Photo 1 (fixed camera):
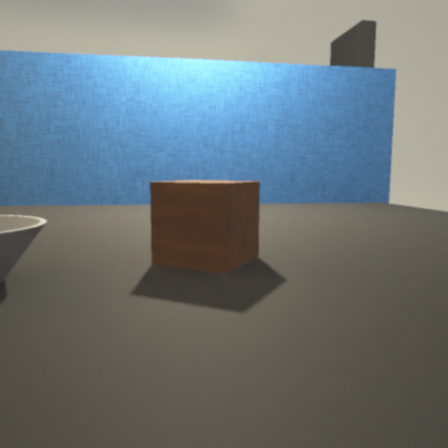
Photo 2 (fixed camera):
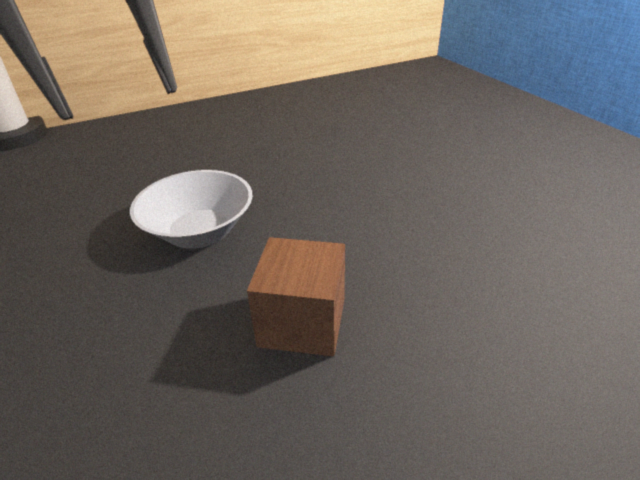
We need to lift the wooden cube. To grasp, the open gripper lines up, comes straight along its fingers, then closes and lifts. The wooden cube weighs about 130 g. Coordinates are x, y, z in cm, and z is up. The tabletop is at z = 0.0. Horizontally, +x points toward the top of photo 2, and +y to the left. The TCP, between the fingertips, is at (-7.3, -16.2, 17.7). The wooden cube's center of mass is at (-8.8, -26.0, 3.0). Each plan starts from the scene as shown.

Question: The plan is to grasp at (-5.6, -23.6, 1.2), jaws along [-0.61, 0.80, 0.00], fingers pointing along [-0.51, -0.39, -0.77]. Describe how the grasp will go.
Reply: It slips out as the fingers close.

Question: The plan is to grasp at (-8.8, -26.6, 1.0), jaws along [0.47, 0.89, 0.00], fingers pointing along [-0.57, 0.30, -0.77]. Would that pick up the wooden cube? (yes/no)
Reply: no
